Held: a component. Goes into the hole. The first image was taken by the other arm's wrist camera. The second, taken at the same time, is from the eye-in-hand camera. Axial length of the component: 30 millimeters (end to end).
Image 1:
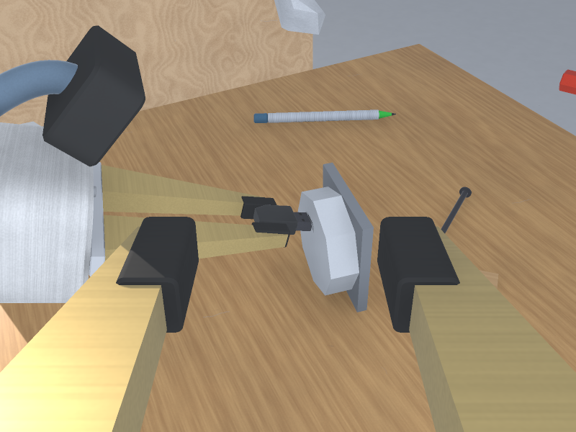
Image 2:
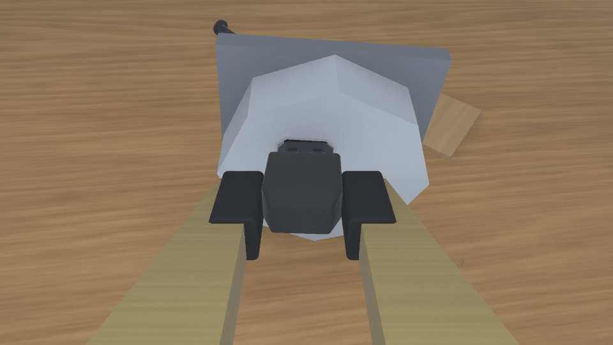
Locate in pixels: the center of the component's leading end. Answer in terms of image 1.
(308, 220)
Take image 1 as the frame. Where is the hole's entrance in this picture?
(309, 220)
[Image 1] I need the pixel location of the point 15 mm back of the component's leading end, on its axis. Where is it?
(282, 219)
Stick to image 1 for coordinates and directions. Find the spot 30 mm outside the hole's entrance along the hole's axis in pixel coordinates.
(257, 231)
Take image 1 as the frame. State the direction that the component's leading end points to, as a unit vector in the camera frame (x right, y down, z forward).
[0.95, 0.03, 0.30]
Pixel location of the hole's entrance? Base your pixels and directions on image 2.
(305, 147)
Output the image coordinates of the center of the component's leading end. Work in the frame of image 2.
(305, 149)
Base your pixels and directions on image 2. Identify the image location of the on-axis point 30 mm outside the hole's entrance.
(306, 244)
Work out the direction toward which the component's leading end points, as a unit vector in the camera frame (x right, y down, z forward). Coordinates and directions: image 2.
[0.04, -0.53, 0.85]
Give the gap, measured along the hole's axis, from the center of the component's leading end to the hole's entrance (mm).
0.8
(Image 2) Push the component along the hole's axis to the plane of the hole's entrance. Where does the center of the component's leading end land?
(305, 147)
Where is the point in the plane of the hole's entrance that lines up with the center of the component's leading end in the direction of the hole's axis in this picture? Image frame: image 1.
(309, 220)
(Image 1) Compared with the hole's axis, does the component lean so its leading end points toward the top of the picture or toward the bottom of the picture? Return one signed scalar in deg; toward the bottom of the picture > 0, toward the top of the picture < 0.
12.9
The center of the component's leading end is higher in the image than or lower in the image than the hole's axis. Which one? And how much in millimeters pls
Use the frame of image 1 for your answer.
0.2 mm higher
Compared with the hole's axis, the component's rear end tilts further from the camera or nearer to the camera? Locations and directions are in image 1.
Nearer
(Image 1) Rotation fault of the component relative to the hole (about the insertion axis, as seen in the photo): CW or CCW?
CCW
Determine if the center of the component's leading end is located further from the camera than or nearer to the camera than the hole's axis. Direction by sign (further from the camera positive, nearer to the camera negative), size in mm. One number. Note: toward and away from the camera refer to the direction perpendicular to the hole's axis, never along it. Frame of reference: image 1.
-0.1
